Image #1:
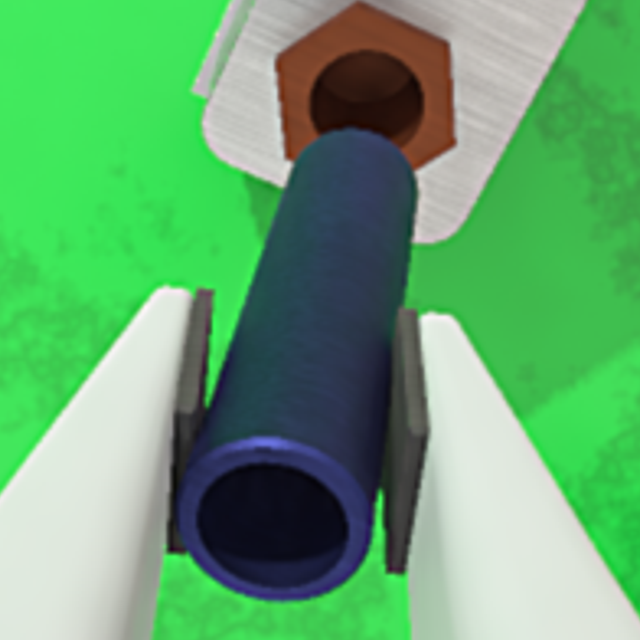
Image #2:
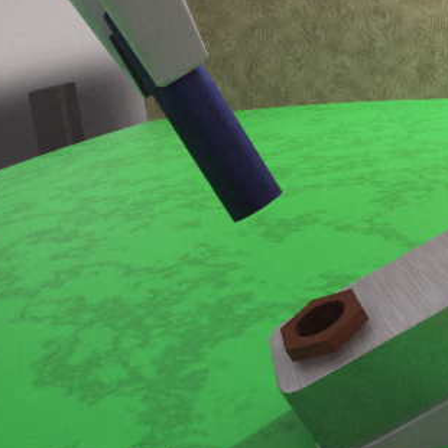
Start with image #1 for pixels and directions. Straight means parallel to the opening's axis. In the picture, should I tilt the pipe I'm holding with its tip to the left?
Yes

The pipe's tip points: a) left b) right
b

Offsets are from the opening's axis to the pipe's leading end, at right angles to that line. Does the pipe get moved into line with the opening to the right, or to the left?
right

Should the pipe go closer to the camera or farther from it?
Farther

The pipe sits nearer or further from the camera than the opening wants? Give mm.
Nearer, 3 mm.

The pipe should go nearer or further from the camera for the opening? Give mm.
Further, 3 mm.
